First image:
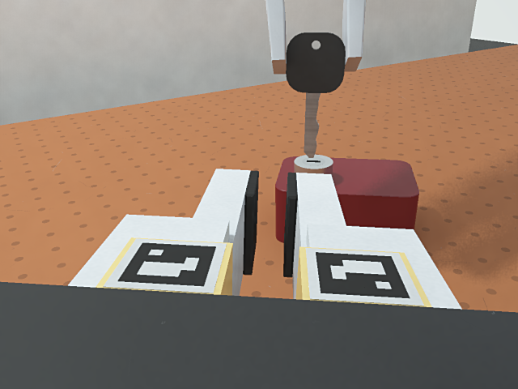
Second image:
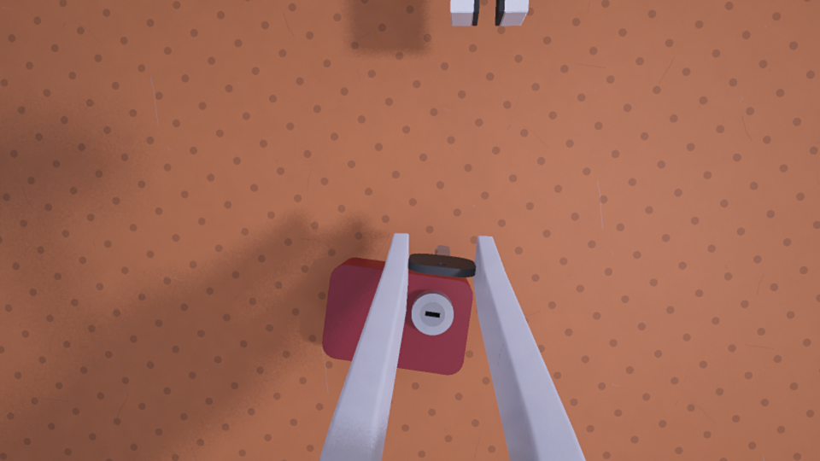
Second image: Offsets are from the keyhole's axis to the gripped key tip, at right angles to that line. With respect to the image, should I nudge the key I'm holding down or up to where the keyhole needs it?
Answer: down

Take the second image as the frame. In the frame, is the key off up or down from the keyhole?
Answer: up

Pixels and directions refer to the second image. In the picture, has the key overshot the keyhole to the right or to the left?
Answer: It has overshot to the right.

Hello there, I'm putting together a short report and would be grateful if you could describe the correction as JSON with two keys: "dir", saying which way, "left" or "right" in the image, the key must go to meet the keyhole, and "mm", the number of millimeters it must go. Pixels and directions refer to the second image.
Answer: {"dir": "left", "mm": 4.4}

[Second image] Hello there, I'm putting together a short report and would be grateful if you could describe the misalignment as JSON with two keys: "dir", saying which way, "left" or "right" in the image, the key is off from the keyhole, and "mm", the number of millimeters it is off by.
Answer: {"dir": "right", "mm": 4.4}

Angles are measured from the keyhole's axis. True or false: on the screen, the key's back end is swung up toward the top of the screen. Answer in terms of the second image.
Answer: False
